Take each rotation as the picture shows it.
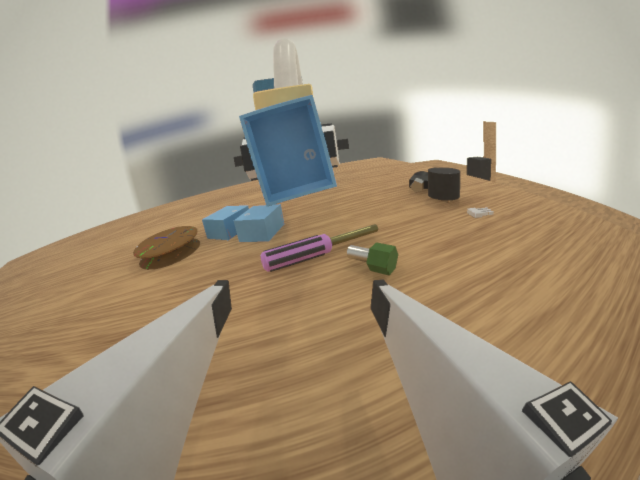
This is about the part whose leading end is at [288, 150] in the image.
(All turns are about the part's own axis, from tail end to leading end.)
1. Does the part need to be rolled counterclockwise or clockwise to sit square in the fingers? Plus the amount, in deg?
Clockwise, 7.0 degrees

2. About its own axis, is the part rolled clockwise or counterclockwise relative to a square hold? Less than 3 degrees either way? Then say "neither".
Counterclockwise
